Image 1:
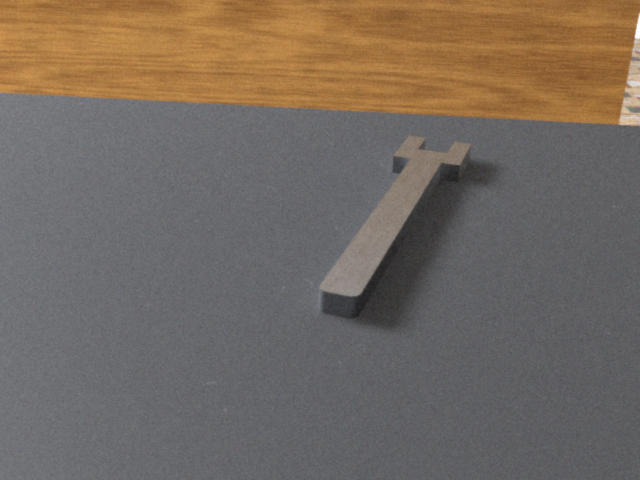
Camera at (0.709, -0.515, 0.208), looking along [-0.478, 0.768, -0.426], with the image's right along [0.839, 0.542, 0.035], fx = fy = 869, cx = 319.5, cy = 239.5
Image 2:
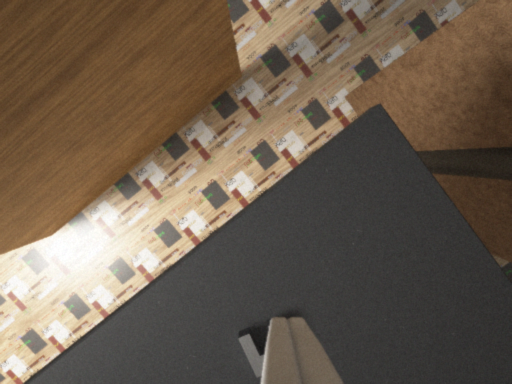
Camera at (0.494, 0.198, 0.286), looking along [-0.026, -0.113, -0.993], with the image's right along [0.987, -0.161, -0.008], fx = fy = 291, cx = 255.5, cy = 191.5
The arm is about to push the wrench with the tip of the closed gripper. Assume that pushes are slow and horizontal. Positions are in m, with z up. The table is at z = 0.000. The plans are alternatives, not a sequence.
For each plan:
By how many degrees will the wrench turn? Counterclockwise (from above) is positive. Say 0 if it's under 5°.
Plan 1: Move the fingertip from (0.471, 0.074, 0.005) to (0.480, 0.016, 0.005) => 0
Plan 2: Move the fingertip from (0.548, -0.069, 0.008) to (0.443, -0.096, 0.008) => -27
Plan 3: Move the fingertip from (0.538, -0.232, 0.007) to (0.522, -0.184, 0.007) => 0
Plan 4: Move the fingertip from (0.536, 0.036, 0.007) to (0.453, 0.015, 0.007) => 17
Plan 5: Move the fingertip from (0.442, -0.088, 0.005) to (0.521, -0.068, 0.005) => -18
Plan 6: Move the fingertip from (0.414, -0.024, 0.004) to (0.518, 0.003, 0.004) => -28
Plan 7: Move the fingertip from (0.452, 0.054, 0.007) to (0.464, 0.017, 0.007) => 0
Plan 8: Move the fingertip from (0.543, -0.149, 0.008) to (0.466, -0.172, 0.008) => -26
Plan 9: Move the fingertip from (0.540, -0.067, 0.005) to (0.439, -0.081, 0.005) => 22
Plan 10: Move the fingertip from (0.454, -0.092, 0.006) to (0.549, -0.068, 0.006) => 26
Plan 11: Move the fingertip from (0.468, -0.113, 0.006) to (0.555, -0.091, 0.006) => 34
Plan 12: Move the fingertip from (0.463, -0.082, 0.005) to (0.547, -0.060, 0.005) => -25
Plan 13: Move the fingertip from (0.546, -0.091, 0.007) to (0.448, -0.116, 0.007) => -34
